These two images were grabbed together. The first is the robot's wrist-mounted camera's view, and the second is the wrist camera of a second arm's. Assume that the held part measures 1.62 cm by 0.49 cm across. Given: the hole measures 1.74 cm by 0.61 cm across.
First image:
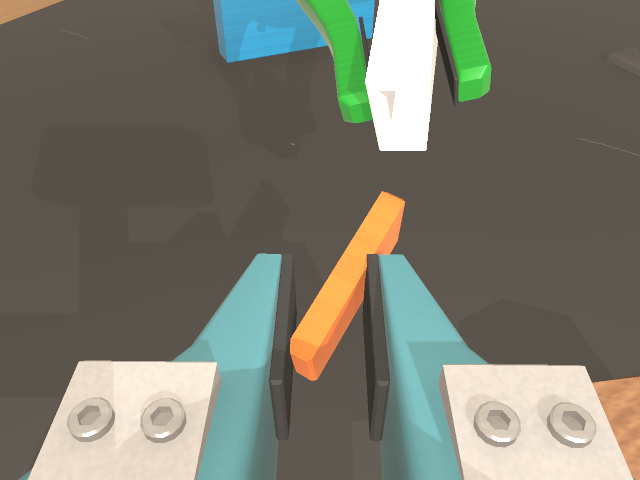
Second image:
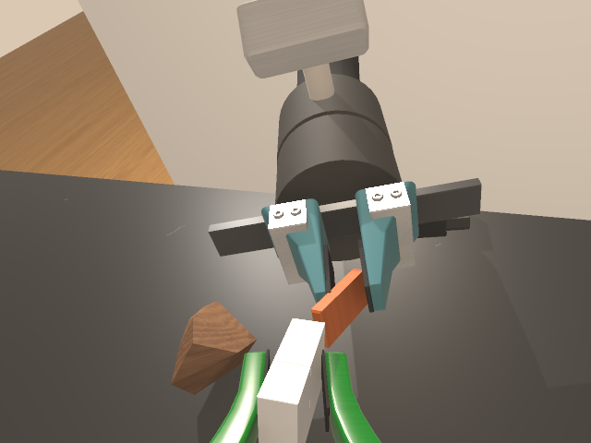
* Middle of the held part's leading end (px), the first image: (392, 214)
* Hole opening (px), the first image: (397, 119)
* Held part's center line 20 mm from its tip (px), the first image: (344, 295)
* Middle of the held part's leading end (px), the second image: (318, 330)
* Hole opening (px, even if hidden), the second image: (308, 348)
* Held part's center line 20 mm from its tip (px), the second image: (344, 303)
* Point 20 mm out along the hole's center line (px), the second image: (320, 315)
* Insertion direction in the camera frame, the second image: [-0.24, 0.35, -0.90]
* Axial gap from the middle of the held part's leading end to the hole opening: 19.5 mm
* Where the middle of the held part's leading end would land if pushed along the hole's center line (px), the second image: (307, 362)
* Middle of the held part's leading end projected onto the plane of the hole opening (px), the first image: (402, 137)

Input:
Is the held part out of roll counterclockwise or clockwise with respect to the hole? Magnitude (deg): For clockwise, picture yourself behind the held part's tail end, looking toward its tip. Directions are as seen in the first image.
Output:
10° clockwise

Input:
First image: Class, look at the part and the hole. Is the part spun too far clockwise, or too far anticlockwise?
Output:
clockwise

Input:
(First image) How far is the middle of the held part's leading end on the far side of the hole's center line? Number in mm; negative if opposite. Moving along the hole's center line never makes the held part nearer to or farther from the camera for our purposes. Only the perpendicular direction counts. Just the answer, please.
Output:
5.8

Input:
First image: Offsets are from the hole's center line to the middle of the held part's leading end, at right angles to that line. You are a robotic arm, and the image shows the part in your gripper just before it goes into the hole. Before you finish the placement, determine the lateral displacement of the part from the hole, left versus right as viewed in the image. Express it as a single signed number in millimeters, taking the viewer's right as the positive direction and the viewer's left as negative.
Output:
+1.5 mm

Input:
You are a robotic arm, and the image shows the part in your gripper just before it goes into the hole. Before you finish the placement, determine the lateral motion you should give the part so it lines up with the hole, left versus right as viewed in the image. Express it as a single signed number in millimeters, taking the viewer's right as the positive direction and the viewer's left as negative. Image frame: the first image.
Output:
-1.5 mm

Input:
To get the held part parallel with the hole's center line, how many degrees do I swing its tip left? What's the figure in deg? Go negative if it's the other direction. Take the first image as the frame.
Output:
20

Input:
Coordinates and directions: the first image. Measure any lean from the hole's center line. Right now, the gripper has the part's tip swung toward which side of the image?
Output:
Right

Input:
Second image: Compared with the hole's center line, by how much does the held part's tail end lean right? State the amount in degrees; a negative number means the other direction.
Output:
18

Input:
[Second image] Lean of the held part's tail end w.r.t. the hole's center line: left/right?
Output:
Right
